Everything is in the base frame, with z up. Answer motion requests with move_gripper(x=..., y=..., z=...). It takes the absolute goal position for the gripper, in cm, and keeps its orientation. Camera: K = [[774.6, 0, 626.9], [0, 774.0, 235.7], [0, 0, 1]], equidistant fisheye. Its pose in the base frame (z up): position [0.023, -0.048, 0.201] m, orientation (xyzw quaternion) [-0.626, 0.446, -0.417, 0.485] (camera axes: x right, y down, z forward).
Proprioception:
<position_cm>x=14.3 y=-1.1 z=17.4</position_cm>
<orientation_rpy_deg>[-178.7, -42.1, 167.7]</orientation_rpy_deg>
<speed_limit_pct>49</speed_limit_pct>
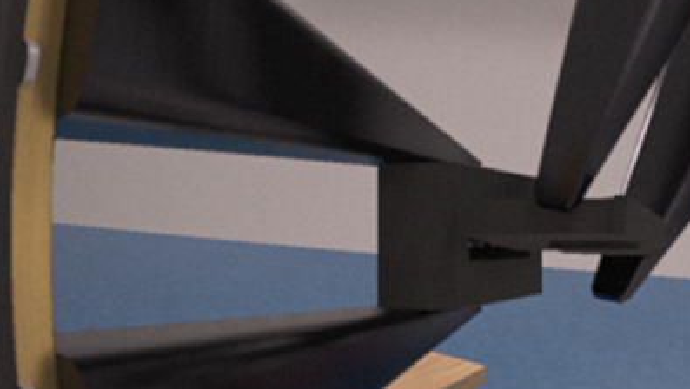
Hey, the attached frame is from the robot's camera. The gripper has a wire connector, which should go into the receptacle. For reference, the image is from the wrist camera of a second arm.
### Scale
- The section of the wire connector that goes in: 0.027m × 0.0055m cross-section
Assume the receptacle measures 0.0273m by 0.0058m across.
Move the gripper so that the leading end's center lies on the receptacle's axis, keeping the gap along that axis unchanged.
move_gripper(x=14.9, y=-1.2, z=17.0)
